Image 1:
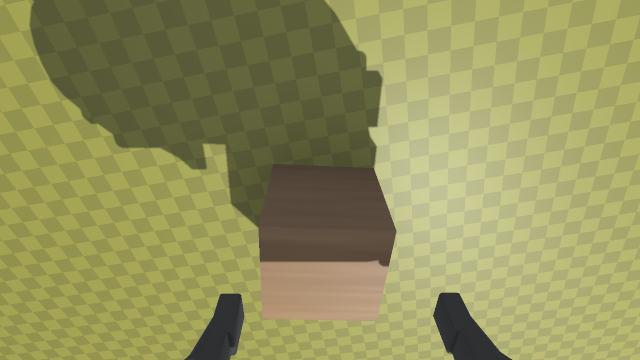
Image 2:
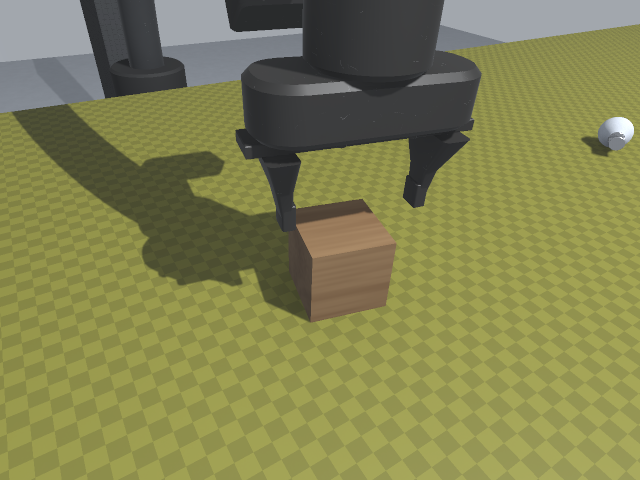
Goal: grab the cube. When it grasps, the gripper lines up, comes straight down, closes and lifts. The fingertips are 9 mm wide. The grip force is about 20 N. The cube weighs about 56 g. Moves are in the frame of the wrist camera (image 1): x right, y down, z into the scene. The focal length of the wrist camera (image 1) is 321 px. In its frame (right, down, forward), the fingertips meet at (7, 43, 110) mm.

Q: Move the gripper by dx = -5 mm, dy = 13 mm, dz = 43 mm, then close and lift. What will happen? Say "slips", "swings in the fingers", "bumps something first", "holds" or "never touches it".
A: never touches it
